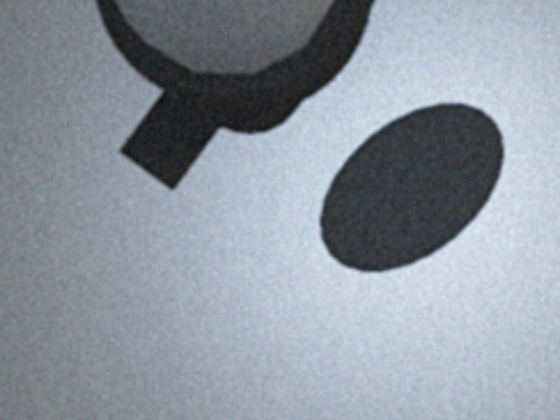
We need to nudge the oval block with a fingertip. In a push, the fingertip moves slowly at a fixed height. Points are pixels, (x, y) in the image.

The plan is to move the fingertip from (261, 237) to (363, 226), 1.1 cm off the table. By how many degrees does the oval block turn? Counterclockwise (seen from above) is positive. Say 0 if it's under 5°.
14
